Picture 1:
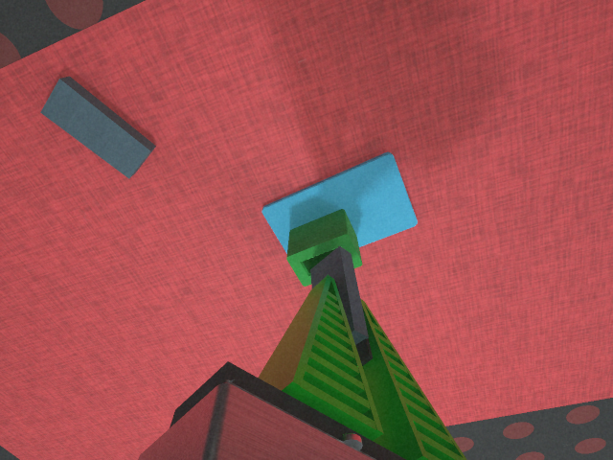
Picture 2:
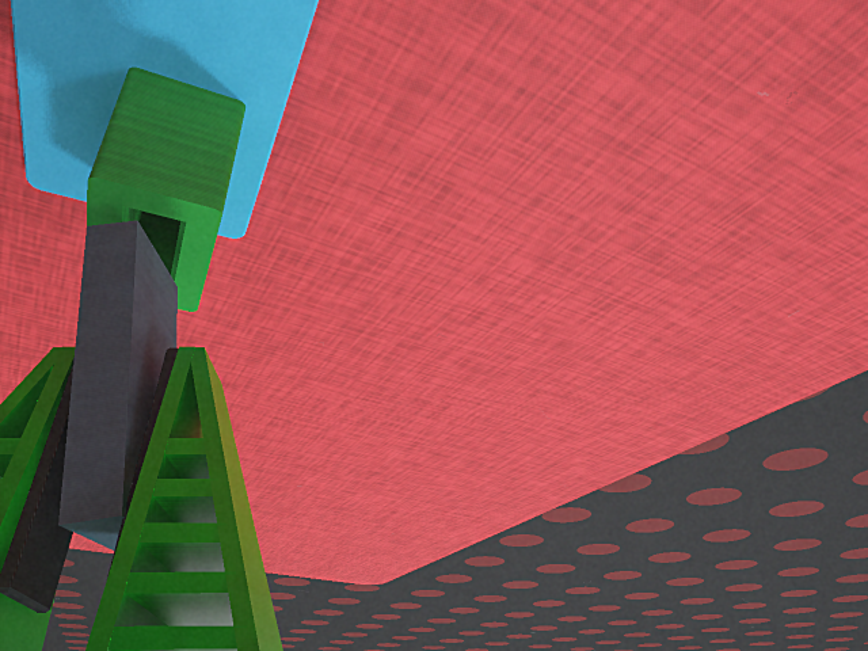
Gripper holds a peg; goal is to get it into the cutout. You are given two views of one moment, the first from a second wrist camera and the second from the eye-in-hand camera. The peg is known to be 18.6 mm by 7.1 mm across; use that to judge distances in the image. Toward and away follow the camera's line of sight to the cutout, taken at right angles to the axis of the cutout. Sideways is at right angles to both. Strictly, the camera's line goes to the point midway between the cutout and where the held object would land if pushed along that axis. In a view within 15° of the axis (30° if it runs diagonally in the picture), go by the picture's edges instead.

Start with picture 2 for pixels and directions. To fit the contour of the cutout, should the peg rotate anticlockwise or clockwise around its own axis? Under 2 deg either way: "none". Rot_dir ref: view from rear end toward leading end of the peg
clockwise

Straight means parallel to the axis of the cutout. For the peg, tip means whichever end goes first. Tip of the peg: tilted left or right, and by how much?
Left by 10°

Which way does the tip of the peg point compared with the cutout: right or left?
Left

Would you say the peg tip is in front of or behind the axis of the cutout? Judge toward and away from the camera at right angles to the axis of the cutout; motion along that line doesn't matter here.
in front

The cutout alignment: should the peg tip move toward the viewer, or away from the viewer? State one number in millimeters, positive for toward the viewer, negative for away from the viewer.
-3.2
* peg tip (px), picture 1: (330, 261)
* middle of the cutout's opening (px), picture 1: (324, 261)
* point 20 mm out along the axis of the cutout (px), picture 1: (325, 289)
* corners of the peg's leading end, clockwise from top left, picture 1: (310, 269), (339, 245), (351, 253), (321, 276)
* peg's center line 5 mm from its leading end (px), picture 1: (331, 269)
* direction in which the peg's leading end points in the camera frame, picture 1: [-0.04, -0.65, 0.76]
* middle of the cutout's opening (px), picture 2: (149, 253)
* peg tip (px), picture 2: (135, 259)
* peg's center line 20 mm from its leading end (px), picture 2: (129, 375)
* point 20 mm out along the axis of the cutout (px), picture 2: (119, 360)
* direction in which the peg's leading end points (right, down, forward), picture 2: [-0.15, -0.87, 0.46]
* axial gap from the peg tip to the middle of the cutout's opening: 4.0 mm
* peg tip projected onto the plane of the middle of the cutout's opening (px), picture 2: (141, 239)
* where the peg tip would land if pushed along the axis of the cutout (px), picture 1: (330, 256)
